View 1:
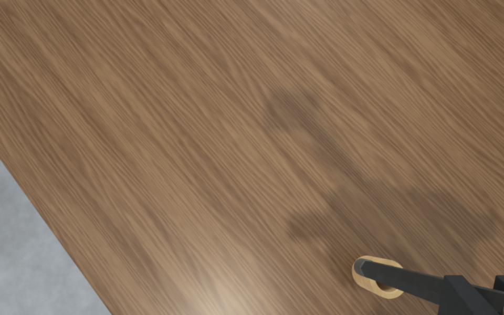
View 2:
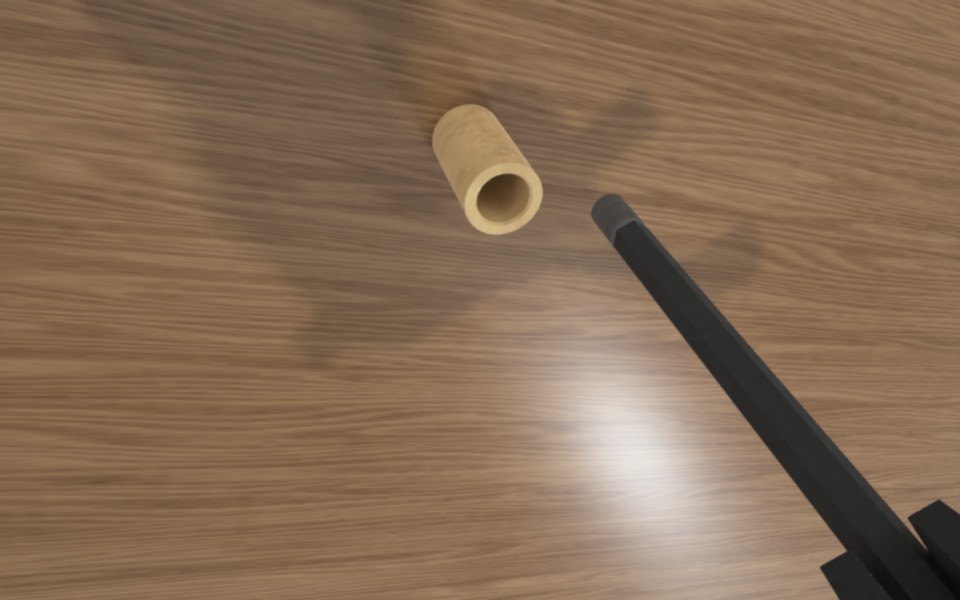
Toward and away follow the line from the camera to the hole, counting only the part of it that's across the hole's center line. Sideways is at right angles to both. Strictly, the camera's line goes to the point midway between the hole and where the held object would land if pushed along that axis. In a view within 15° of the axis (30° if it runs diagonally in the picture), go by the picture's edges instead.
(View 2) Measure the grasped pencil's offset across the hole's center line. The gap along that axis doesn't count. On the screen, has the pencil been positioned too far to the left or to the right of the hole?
It has been positioned too far to the right.
